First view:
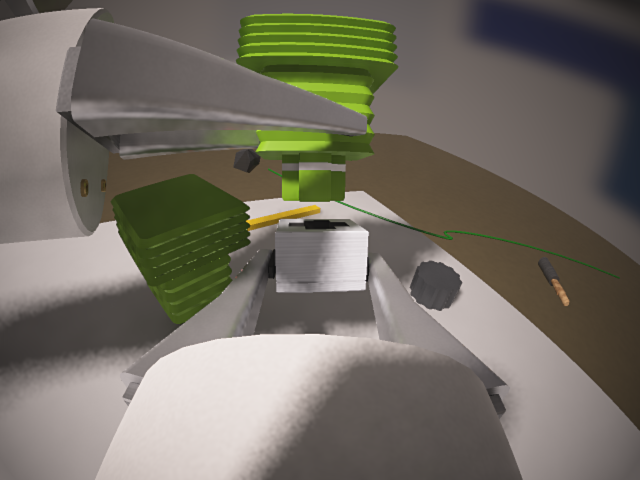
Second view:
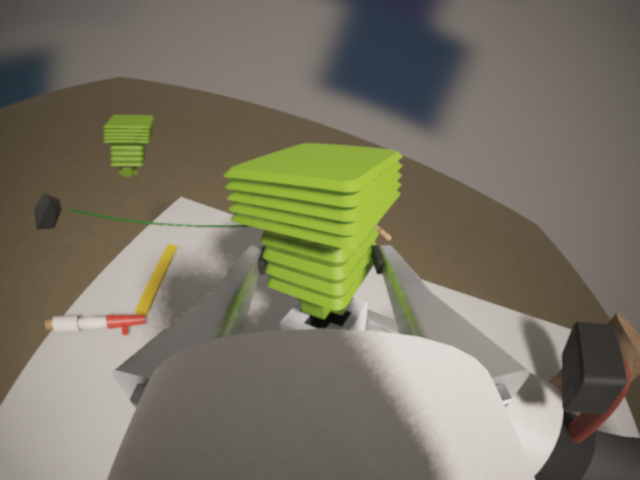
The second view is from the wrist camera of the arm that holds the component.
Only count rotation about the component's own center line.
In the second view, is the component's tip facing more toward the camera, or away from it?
Away
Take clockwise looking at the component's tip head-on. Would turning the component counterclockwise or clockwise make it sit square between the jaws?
Clockwise
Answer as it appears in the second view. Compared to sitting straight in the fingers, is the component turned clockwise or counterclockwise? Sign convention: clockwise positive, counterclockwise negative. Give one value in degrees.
29
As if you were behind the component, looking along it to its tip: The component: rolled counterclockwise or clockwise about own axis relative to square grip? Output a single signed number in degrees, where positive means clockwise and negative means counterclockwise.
29
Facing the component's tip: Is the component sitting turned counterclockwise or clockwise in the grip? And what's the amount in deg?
Counterclockwise, 29°
